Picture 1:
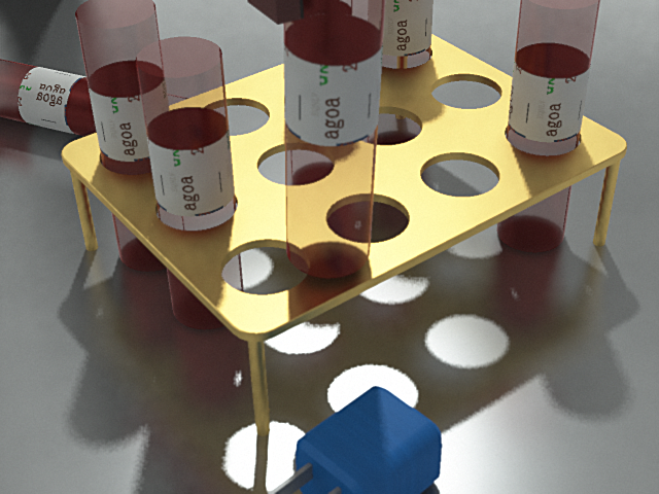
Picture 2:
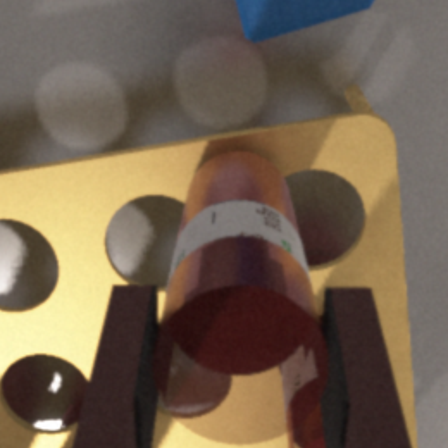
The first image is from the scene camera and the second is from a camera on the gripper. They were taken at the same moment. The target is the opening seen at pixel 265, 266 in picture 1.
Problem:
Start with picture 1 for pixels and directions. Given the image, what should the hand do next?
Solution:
Swing the held vial's rear end 4 degrees to the far side, pivoting on its tip. Move the held vial 2.13 cm left and 0.24 cm to the near side. Then slide it straight in.
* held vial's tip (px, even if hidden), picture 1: (328, 251)
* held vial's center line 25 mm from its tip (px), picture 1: (329, 193)
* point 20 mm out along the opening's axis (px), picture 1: (261, 218)
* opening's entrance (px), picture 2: (311, 221)
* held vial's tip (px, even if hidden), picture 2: (237, 202)
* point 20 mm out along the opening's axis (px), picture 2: (317, 248)
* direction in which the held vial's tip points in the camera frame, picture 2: [0.06, -0.39, 0.92]
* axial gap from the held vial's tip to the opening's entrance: 0.32 cm
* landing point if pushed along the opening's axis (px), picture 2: (237, 198)
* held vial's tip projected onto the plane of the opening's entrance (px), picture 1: (328, 258)
